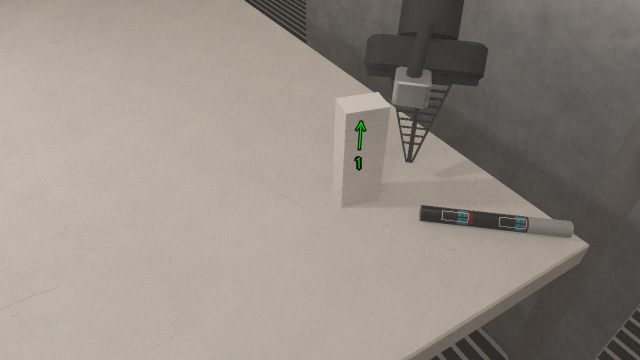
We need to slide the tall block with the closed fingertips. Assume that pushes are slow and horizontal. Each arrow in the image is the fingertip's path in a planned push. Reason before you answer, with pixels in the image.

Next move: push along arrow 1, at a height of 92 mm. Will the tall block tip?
Center of mass: (358, 152)
Path: (359, 149) to (361, 122)
The push is 92 mm up, and the edge of the base is 16 mm past the center of mass.
Tipping takes table friction over about 0.2, and most tables have more.
Answer: Yes
